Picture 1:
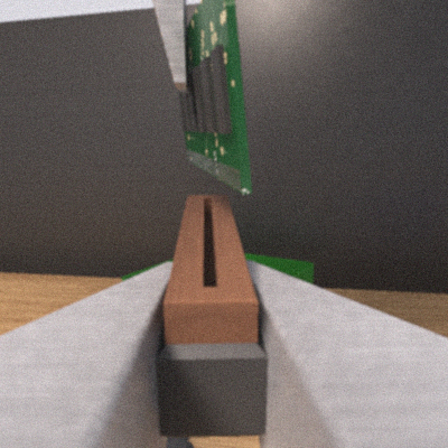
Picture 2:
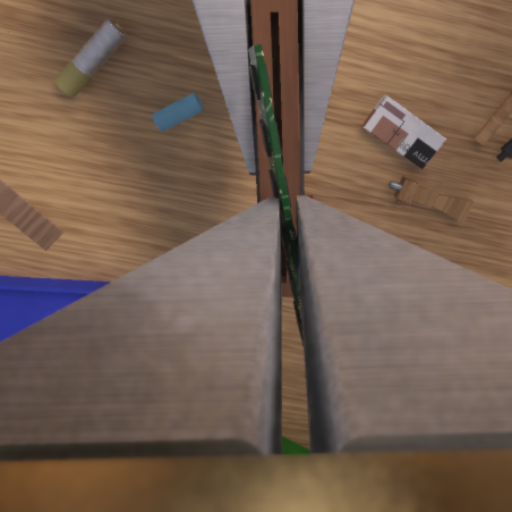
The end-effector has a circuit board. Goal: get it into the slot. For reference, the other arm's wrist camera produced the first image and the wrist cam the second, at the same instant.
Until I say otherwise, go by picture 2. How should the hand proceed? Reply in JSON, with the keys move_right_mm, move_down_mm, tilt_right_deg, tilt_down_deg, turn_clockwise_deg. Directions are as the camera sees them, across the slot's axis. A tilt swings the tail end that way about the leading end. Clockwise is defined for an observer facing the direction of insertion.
{"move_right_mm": 0.1, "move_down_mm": -9.4, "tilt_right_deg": -6, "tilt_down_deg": 0, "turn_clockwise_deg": 8}
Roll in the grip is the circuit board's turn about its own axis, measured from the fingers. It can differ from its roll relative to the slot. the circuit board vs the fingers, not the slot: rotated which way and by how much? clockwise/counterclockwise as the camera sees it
counterclockwise, 8°
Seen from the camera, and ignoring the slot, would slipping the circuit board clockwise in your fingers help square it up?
Yes
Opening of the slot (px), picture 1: [208, 226]
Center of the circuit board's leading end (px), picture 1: [209, 171]
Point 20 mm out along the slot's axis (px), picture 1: [207, 141]
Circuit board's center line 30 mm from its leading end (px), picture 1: [194, 42]
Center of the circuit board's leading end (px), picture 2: [278, 198]
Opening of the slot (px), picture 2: [279, 160]
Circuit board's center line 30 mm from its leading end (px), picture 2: [289, 230]
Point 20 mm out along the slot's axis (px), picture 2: [278, 174]
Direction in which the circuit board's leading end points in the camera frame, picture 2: [-0.11, -0.32, 0.94]
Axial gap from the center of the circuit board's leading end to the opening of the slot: 12.1 mm
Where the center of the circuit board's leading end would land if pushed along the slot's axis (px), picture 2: [278, 188]
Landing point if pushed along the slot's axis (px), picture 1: [209, 218]
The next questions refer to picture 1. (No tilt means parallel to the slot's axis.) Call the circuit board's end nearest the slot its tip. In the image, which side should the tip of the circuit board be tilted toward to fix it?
Left
